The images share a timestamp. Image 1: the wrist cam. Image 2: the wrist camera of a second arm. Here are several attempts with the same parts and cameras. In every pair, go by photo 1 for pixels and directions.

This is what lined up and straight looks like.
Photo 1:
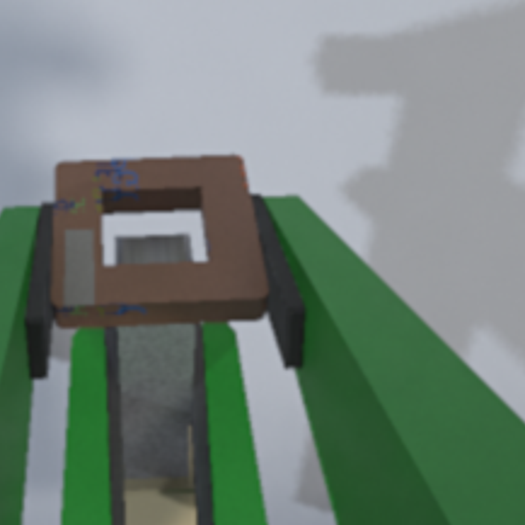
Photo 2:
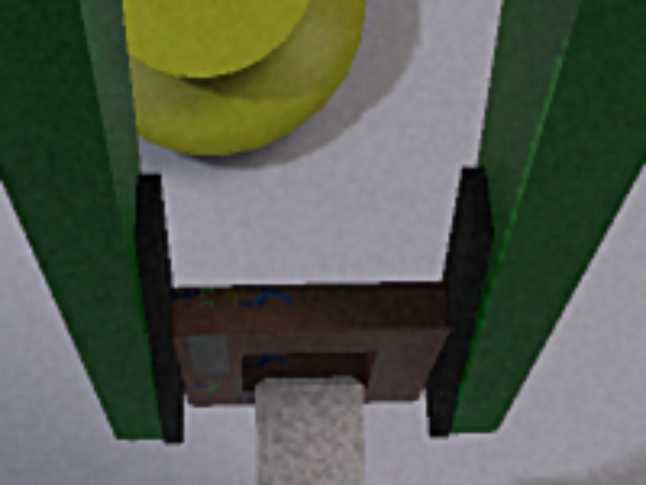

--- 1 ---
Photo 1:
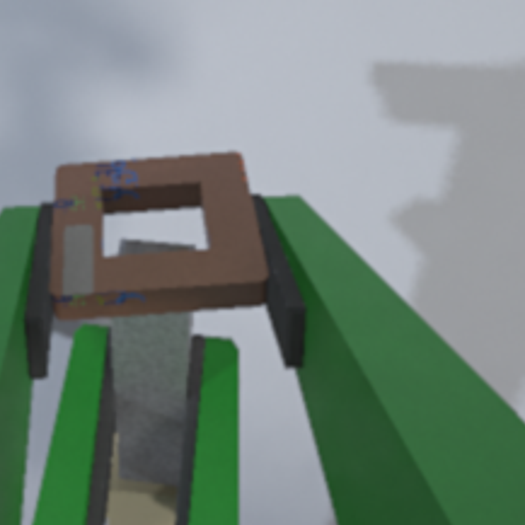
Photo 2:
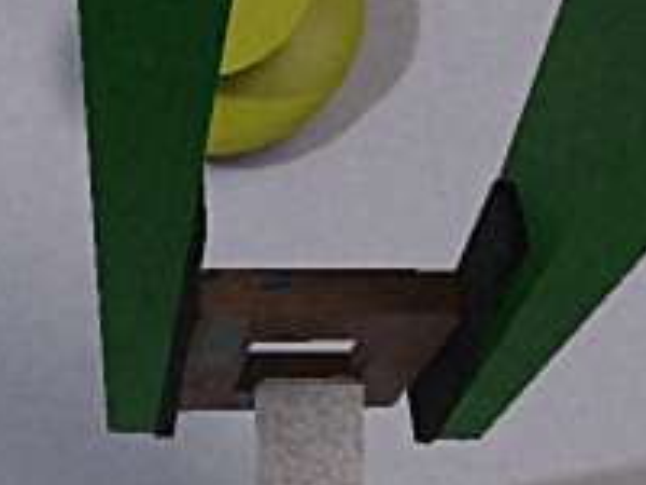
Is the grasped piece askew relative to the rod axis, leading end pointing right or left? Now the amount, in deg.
3° right
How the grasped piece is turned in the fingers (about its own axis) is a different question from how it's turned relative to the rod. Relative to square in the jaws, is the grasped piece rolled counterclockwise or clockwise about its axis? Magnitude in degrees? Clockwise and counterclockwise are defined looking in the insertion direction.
0°
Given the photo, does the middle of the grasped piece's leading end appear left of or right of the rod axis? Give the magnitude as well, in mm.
0.2 mm right
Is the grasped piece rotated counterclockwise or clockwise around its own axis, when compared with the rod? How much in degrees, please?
10° counterclockwise
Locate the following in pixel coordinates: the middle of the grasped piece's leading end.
(155, 244)
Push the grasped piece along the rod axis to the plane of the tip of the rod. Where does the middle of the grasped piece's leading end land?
(155, 258)

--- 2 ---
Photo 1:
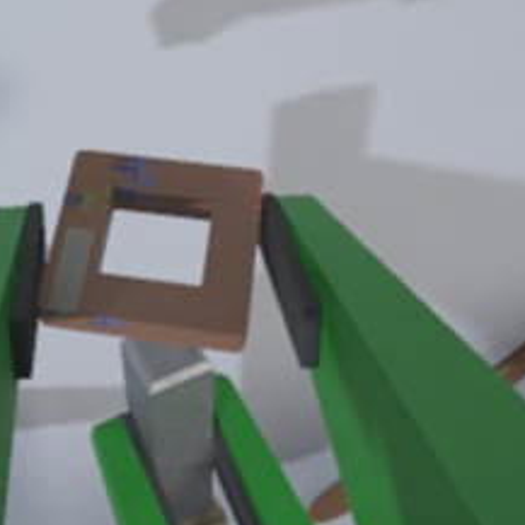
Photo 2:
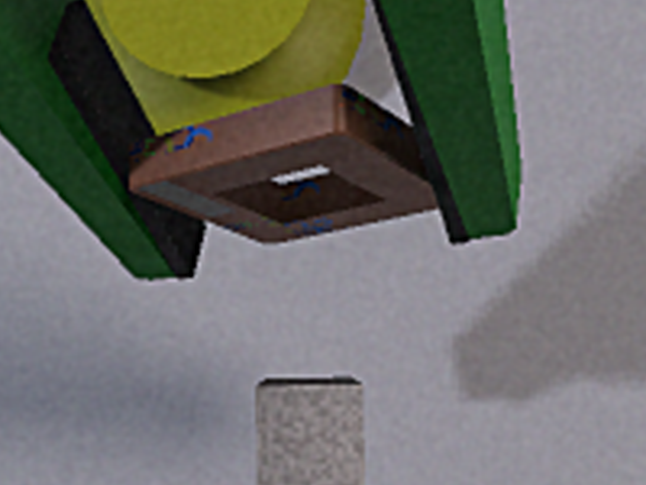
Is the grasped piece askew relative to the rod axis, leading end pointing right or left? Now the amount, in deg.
2° left
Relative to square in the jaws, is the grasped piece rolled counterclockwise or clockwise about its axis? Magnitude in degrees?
12° clockwise
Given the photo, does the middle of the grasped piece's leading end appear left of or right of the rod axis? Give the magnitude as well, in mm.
0.7 mm left
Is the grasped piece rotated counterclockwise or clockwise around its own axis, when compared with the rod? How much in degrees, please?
34° clockwise
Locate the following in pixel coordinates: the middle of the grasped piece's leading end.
(155, 255)
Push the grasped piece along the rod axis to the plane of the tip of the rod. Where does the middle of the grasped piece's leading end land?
(161, 345)

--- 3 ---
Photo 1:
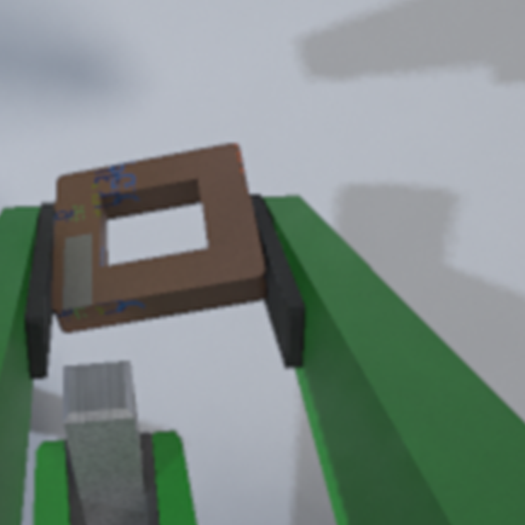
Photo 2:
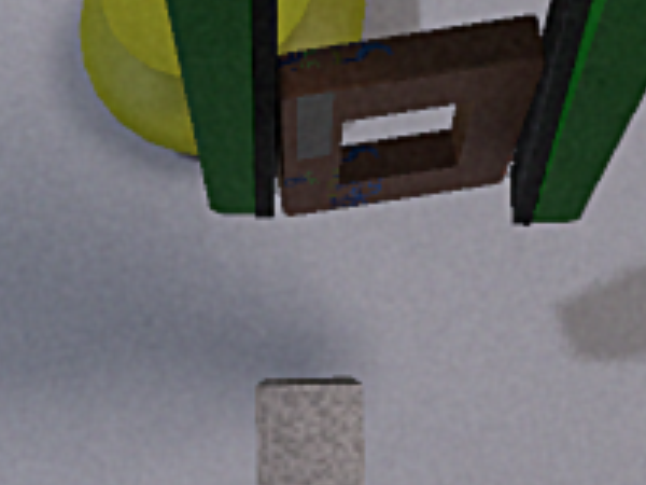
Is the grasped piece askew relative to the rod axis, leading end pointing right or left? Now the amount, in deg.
7° right
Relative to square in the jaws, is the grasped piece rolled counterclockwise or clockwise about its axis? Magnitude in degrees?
0°
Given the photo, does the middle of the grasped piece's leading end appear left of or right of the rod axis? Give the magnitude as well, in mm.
12.1 mm right
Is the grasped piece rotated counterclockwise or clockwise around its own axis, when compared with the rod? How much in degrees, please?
1° clockwise
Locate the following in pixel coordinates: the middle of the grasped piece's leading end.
(157, 245)
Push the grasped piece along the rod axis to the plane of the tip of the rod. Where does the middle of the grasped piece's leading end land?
(168, 369)
